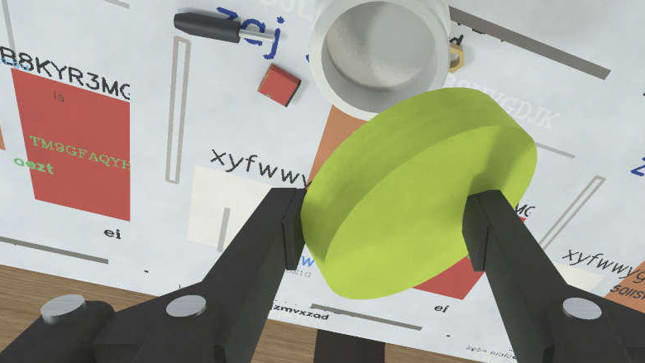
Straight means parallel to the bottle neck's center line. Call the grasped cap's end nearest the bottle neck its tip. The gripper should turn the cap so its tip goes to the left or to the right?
So the tip goes to the right.
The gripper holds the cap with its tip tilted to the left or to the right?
The tip is tilted to the left.
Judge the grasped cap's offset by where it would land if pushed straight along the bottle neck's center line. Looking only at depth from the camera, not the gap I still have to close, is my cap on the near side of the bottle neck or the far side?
It's on the near side.
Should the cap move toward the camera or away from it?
away
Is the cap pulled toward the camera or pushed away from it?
pulled
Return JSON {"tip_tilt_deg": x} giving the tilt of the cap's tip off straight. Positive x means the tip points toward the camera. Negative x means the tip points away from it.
{"tip_tilt_deg": 12}
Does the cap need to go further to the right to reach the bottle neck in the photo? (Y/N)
N
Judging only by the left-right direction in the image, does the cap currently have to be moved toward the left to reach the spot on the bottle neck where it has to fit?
Yes
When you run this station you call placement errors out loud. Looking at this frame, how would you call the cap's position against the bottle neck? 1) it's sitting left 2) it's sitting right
2
